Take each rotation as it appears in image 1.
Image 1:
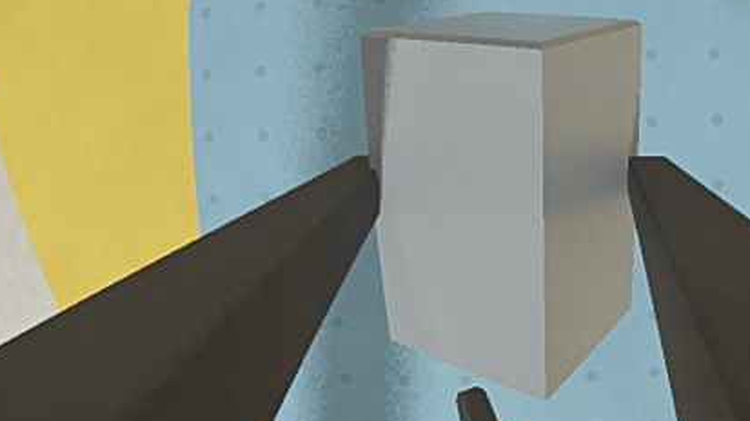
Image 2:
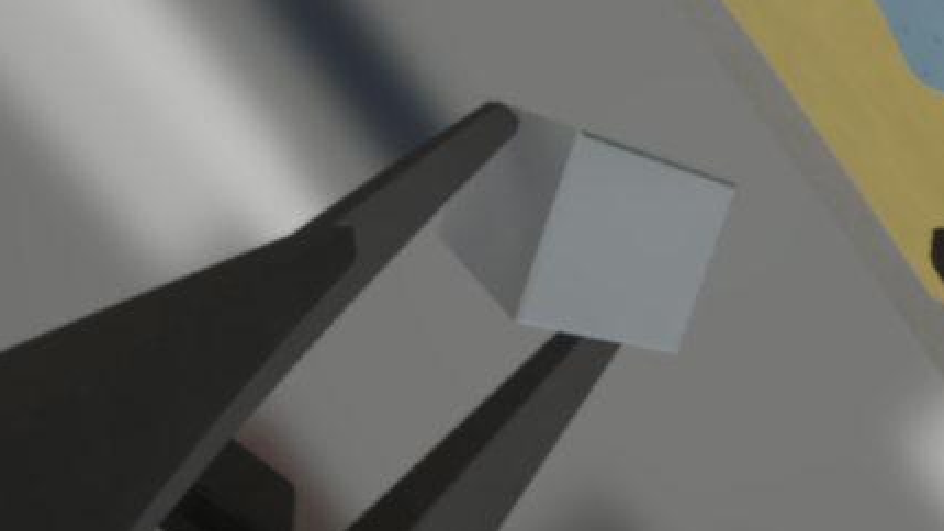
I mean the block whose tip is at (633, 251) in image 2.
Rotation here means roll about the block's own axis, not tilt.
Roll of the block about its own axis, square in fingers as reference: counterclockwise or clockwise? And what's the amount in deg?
30° clockwise
